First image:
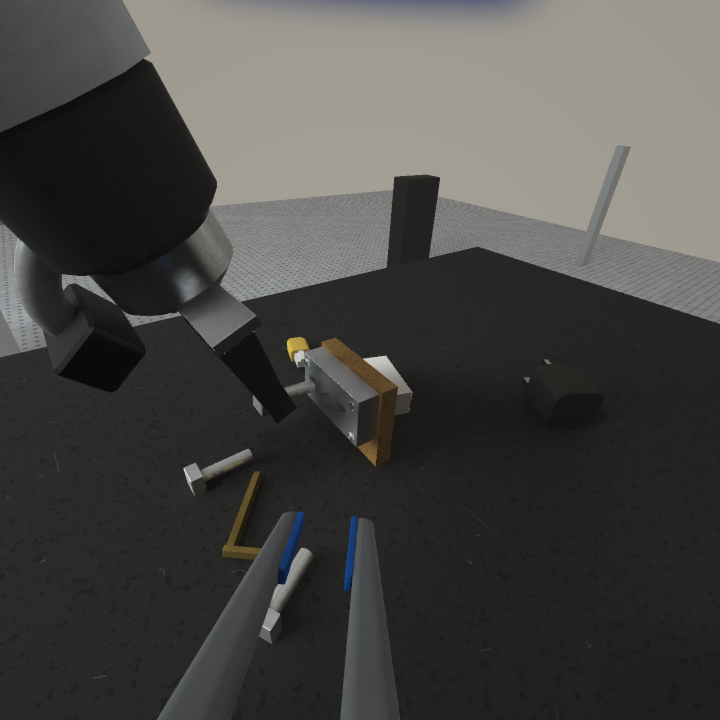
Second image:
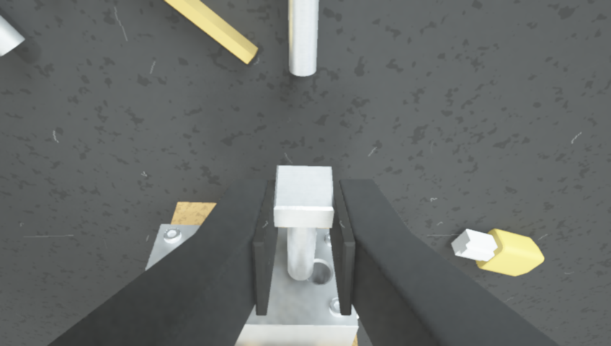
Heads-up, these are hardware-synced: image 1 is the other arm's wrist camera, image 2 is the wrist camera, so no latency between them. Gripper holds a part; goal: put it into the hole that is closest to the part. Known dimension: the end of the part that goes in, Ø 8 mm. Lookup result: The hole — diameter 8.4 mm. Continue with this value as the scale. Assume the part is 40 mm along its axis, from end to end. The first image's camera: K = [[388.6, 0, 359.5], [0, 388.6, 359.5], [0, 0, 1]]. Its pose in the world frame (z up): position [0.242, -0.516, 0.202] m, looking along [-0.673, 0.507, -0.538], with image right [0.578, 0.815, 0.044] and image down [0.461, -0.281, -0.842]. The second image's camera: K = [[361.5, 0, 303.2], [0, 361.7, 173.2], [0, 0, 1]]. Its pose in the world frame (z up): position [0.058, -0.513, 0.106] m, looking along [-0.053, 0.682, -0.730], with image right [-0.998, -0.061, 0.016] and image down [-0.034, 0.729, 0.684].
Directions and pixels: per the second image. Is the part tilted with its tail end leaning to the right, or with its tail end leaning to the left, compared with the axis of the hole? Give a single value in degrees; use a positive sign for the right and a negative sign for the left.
-1.3

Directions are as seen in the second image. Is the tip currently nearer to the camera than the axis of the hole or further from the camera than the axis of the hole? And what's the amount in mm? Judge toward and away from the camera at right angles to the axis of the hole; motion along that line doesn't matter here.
nearer, 2.1 mm

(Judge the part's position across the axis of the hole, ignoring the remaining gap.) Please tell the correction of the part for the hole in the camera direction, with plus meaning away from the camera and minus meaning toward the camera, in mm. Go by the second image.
+2.1 mm

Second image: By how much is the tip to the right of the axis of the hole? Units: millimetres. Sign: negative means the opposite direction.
-5.8

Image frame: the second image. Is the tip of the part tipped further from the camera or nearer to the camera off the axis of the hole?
further

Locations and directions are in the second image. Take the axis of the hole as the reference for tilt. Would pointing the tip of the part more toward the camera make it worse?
No
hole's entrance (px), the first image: (312, 380)
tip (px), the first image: (312, 385)
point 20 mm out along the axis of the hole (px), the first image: (286, 389)
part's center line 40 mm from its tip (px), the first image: (257, 402)
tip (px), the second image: (300, 268)
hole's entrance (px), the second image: (318, 271)
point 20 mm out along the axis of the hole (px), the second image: (324, 233)
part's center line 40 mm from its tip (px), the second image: (304, 185)
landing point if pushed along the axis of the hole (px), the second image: (299, 274)
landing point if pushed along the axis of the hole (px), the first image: (316, 383)

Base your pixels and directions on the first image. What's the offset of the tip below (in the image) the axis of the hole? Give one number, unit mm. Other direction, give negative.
2.9

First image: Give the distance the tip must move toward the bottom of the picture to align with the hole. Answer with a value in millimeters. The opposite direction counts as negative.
-2.9
